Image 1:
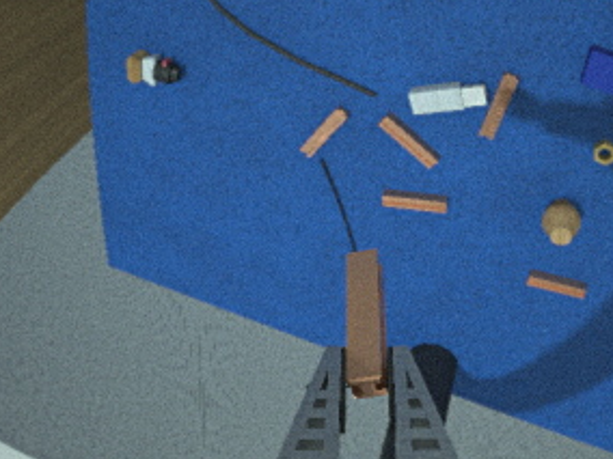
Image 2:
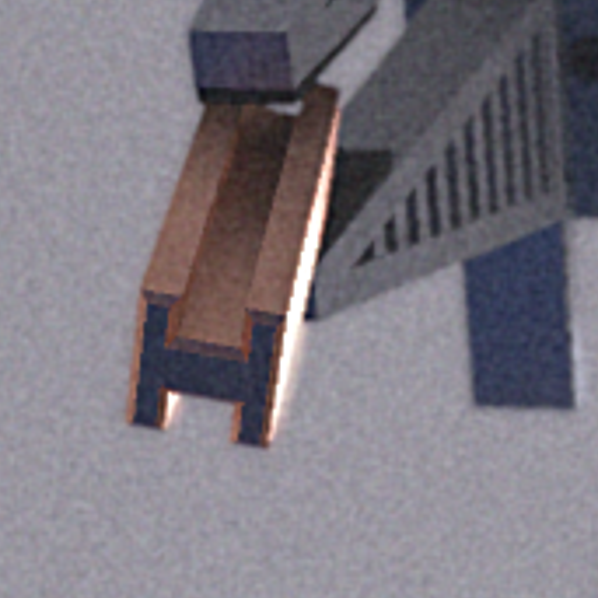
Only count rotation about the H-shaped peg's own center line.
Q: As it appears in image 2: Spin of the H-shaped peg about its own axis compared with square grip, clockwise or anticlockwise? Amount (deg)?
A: clockwise, 13 degrees
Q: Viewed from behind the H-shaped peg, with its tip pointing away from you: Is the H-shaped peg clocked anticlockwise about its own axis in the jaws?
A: yes
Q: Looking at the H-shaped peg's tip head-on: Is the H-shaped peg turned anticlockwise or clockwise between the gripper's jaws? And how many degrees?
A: clockwise, 13 degrees
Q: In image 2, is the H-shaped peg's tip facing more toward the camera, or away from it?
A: toward
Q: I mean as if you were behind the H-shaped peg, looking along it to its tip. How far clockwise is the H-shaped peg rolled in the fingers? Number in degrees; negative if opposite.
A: -13
